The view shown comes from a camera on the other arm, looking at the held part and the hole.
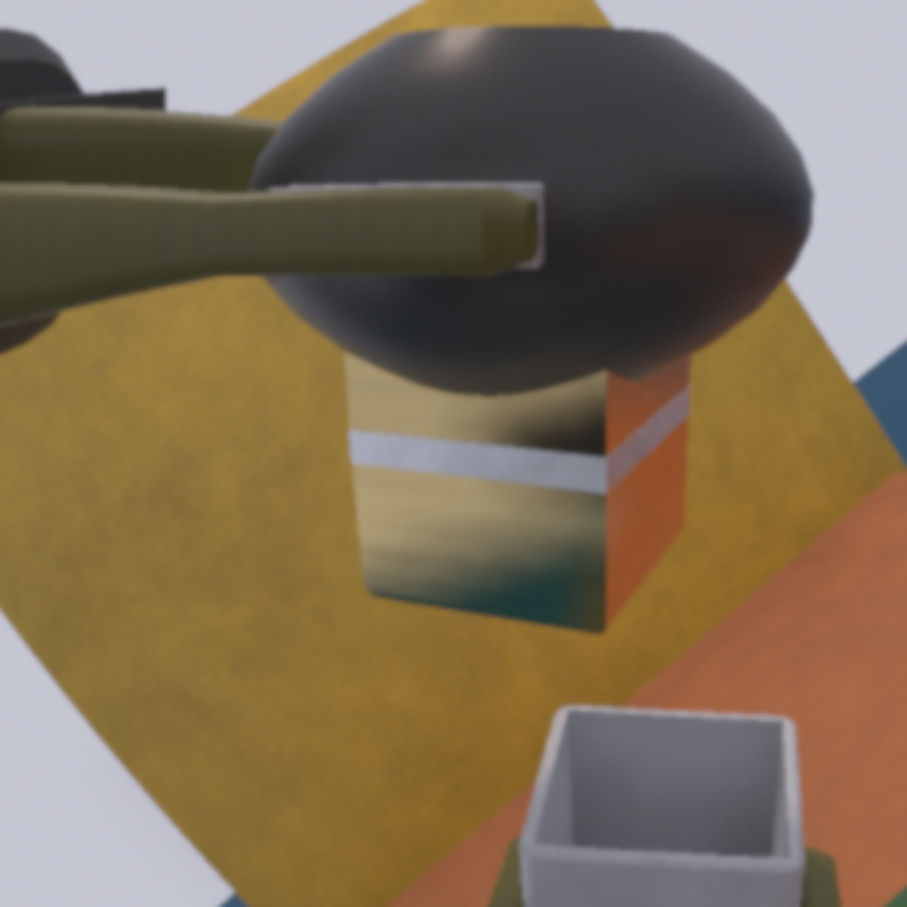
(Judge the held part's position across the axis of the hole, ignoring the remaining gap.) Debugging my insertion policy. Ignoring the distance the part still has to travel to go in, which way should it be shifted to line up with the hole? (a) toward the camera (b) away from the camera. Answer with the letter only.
a

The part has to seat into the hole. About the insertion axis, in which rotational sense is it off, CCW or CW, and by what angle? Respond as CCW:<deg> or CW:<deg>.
CW:13

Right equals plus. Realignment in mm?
11.3 mm

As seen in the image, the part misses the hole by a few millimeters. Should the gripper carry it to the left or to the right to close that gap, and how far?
To the right, 11.3 mm

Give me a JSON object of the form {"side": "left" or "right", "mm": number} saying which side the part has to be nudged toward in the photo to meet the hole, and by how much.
{"side": "right", "mm": 11.3}

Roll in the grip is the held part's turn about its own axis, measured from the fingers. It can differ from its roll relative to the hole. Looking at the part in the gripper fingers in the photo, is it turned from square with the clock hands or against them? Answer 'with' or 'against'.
with
